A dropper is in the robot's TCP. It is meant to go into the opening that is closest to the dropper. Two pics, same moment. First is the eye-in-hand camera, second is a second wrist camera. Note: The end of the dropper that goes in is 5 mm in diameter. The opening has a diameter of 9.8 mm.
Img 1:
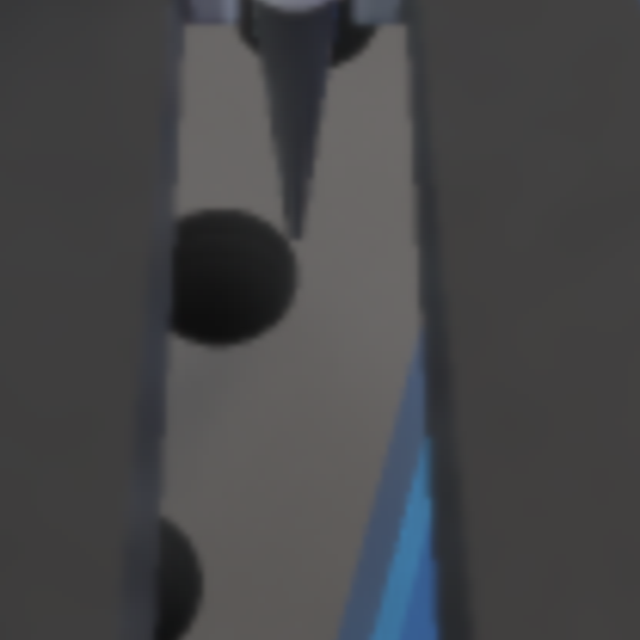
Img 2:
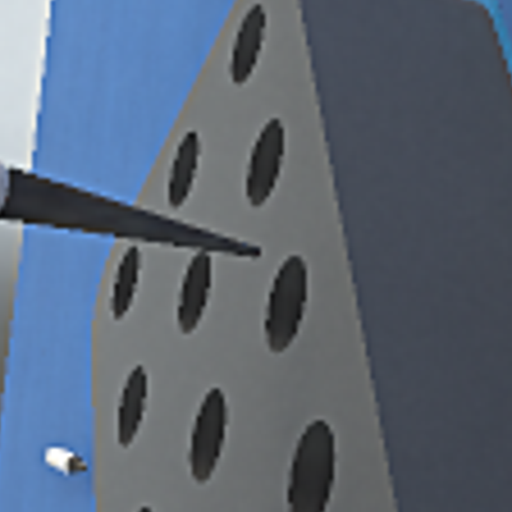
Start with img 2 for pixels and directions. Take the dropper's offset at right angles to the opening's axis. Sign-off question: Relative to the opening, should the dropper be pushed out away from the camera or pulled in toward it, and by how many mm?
Out away from the camera, 2 mm
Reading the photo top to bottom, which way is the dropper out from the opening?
Toward the top
